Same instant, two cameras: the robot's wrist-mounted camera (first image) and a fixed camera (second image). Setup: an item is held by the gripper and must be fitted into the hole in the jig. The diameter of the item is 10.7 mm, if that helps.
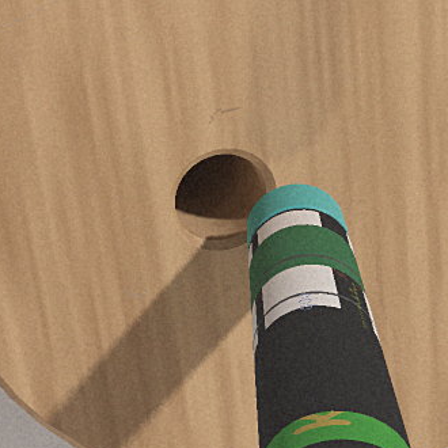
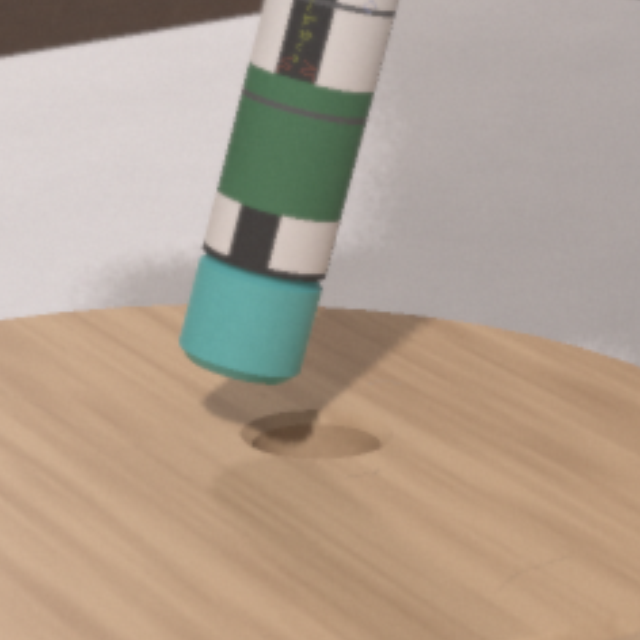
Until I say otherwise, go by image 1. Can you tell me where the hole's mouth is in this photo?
(222, 200)
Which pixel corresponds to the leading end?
(294, 224)
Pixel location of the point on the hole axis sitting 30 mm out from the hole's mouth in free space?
(304, 299)
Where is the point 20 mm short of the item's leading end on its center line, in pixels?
(305, 292)
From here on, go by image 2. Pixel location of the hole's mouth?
(316, 433)
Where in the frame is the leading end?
(236, 367)
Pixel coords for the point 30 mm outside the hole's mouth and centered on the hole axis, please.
(319, 92)
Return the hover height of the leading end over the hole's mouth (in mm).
6.3
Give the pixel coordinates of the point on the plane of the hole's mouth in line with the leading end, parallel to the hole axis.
(236, 437)
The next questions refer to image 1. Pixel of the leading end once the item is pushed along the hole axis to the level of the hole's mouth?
(277, 207)
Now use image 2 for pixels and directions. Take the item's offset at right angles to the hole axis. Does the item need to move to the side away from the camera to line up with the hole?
Yes
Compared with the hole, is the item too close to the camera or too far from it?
Too close
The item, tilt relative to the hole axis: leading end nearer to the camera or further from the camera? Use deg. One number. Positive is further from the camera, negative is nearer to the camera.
-5
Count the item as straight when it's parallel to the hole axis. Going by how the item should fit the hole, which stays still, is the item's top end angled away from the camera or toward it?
The top end is angled 5 degrees away from the camera.
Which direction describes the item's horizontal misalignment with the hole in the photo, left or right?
Left
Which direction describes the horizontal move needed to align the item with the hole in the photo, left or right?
Right
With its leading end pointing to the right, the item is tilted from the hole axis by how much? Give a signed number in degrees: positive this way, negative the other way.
-14
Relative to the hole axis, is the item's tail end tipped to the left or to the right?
Right
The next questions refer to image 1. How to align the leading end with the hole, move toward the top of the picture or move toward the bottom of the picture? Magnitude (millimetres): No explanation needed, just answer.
0.9 mm up
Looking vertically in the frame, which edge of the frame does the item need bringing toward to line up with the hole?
The top edge
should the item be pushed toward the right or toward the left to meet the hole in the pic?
toward the left
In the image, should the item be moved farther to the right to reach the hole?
No
